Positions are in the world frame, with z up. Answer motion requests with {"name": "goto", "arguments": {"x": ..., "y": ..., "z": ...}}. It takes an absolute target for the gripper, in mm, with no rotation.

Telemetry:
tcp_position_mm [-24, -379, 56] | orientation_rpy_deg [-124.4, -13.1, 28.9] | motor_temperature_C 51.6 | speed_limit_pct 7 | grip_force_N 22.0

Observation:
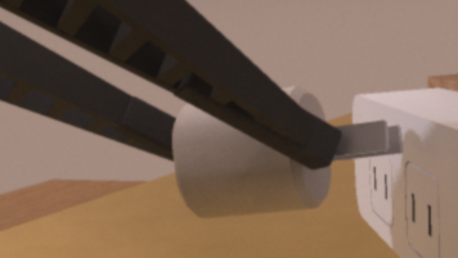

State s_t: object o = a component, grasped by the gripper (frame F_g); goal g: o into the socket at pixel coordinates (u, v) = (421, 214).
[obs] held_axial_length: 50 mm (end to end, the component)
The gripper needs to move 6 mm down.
{"name": "goto", "arguments": {"x": -24, "y": -379, "z": 50}}
